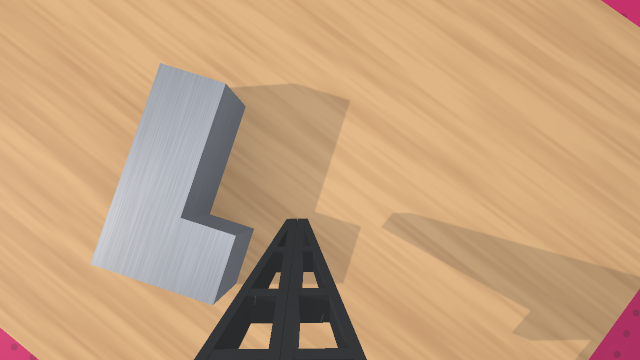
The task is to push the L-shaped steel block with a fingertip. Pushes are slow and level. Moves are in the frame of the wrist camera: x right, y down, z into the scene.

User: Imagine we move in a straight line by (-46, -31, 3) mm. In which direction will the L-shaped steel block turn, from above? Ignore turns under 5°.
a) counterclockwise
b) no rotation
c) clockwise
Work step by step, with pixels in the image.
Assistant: The push goes from (297, 226) to (165, 136).
In the image, it goes mostly left.
The center of mass is at (184, 192). Projected to the push's height, it's at (172, 191).
The push's line passes above the center of mass.
Pushing left, above the center of mass, turns it counterclockwise.
Answer: a

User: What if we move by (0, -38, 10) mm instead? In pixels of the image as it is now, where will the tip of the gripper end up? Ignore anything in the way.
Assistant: (299, 119)

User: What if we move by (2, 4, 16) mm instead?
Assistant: (304, 231)

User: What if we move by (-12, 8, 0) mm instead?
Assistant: (261, 249)

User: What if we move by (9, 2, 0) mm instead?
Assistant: (325, 231)
